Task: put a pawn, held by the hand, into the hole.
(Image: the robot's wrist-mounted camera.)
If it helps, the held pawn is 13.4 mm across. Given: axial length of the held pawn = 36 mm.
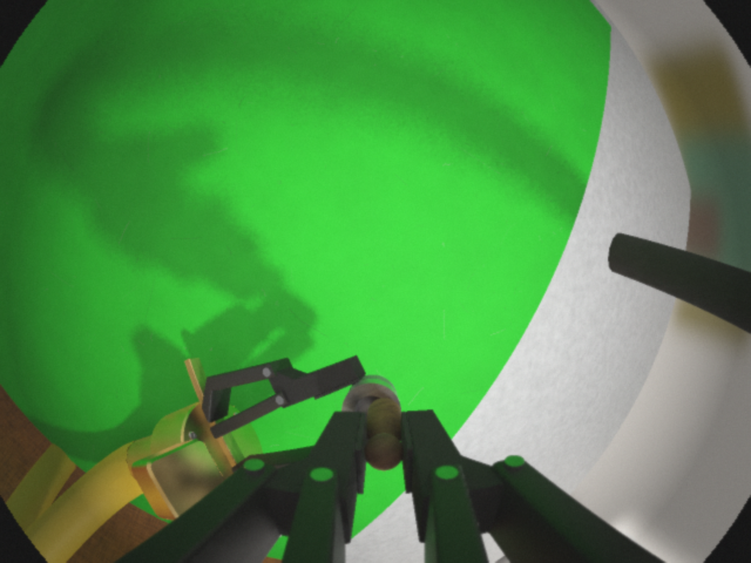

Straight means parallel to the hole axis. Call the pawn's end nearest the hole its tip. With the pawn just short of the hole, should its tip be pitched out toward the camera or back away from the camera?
Back away from the camera
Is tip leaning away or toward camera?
toward
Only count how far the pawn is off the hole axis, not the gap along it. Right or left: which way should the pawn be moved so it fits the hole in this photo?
left
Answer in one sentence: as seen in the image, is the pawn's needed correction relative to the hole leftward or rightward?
Its needed correction is leftward.
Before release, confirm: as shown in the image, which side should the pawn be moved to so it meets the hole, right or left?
Left
